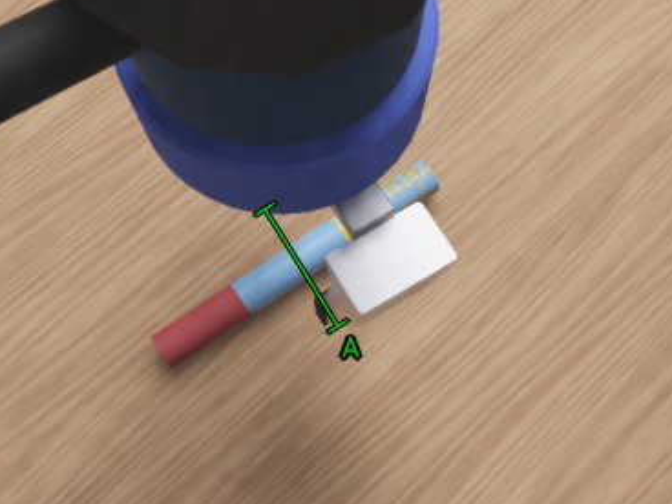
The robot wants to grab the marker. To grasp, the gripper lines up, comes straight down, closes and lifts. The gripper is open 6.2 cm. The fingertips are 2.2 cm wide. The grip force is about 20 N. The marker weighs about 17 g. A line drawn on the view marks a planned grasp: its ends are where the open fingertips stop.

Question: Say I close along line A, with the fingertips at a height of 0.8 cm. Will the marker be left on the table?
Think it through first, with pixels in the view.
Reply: Open fingertips: (265, 209) and (337, 326)
Way in: clear.
The fingers overlap it by 0.8 cm from their tips.
Width at the pads: 1.6 cm
Once gripped, the pads press on it about 5° from head-on.
Weight: about 17 g
Center of mass: (297, 262), 0.0 cm horizontally from the middle of where it's gripped
The pads can hold that.
Answer: No
